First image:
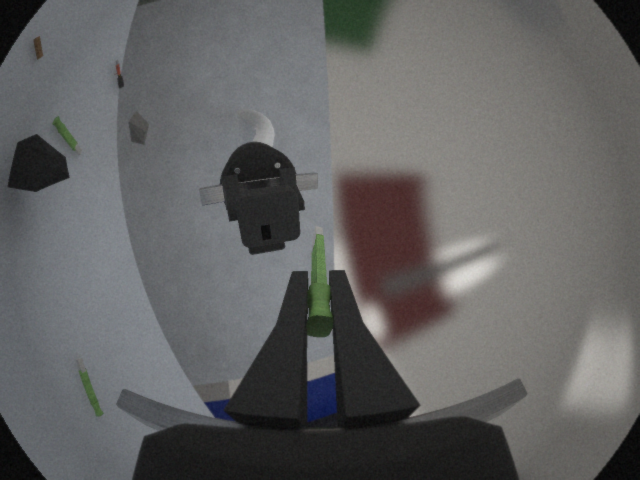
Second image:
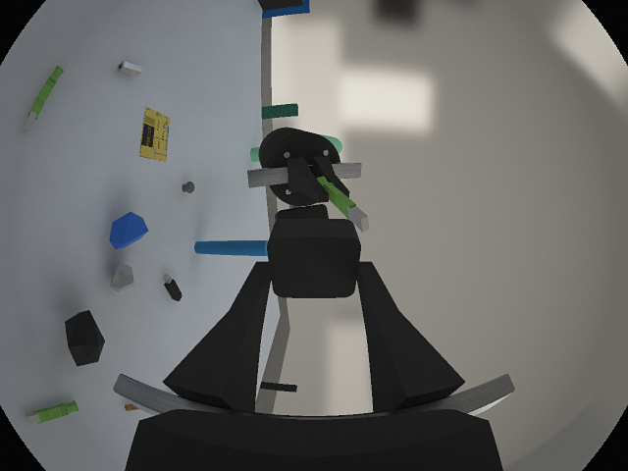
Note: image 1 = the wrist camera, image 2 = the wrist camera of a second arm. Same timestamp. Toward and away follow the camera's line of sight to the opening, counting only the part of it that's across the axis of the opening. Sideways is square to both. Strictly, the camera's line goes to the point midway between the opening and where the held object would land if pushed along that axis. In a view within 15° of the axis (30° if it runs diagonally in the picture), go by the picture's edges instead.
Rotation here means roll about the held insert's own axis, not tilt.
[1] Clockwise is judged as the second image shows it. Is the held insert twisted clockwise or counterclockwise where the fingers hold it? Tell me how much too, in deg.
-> Counterclockwise, 15 degrees
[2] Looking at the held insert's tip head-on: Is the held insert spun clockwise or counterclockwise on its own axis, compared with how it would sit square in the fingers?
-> Counterclockwise
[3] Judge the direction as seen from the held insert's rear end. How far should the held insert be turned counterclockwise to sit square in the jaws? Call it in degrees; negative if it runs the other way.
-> 15
